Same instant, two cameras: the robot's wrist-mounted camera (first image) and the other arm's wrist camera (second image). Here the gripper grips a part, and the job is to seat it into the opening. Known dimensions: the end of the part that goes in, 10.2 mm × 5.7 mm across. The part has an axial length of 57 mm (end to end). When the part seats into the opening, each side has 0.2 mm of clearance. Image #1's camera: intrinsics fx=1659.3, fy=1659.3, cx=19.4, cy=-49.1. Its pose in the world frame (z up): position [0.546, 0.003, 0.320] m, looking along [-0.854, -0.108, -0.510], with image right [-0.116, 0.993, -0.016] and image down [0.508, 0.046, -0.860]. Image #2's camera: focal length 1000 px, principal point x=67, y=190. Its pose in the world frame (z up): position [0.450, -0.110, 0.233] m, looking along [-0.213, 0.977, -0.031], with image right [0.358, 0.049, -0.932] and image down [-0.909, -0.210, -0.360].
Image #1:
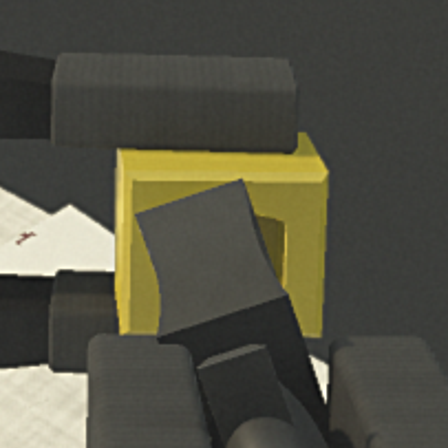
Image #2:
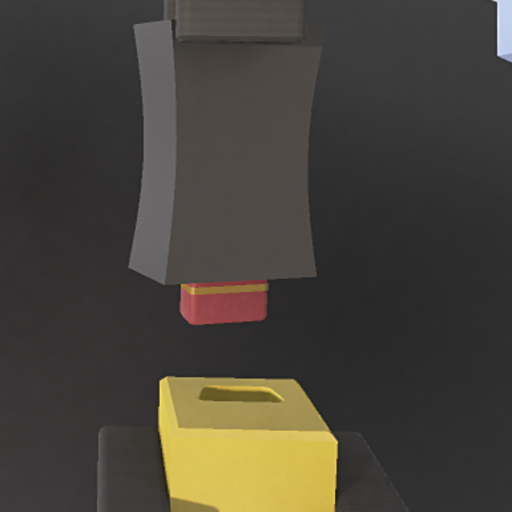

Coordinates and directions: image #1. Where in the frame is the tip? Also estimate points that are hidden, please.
x=214, y=266
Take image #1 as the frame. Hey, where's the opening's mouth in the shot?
x=255, y=259
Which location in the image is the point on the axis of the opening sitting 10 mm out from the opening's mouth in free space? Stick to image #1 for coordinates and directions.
x=268, y=294
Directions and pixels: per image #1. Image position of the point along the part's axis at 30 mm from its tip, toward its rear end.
x=252, y=397
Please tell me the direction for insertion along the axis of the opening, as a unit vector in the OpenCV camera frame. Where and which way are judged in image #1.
[0.01, -0.18, 0.98]
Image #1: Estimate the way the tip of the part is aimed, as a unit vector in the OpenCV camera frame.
[0.01, -0.18, 0.98]
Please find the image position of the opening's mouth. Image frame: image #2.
x=238, y=393
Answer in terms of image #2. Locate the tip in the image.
x=219, y=317
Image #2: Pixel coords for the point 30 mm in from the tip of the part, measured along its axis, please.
x=227, y=67
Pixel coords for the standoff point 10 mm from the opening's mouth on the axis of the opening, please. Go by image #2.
x=240, y=316
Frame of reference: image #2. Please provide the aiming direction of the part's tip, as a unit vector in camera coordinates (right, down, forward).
[-0.01, 0.99, 0.11]
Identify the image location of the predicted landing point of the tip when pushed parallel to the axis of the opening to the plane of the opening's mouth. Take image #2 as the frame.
x=216, y=407
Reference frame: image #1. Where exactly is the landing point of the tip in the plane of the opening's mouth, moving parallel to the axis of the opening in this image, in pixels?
x=203, y=227
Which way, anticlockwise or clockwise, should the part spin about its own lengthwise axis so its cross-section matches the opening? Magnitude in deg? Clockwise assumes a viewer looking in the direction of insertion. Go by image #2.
Clockwise, 20°
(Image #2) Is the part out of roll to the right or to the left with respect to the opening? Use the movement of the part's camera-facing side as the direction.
Right
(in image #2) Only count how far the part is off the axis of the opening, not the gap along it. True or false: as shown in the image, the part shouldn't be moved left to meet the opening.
True
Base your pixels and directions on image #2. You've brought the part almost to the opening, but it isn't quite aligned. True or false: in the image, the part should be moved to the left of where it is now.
False
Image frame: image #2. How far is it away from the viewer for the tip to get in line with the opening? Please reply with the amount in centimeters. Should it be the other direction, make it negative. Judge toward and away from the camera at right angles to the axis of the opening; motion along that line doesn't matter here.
0.62
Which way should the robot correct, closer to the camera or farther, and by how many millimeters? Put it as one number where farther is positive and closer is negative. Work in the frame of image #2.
+6.2 mm
